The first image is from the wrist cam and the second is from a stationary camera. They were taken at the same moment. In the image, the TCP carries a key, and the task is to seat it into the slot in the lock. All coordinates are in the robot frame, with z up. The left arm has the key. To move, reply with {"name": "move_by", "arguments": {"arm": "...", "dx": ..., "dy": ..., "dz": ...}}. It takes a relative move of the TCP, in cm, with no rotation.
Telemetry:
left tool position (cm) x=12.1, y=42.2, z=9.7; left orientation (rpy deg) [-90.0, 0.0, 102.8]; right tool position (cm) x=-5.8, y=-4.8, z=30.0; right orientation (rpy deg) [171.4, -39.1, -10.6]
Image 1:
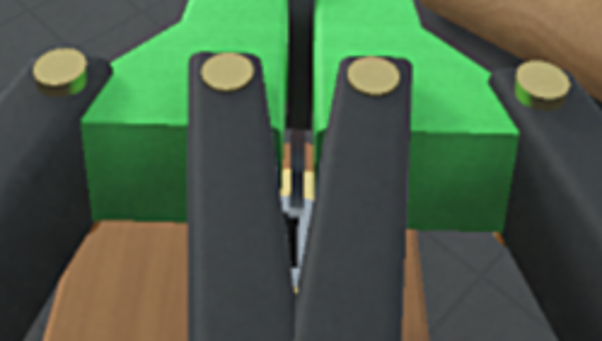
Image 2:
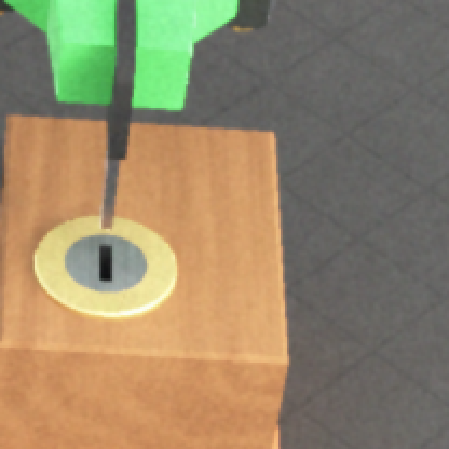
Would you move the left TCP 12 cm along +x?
{"name": "move_by", "arguments": {"arm": "left", "dx": 12.0, "dy": 0.0, "dz": 0.0}}
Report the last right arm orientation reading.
[171.4, -39.1, -10.6]
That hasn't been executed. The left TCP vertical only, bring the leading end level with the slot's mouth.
{"name": "move_by", "arguments": {"arm": "left", "dx": 0.0, "dy": 0.0, "dz": -0.8}}
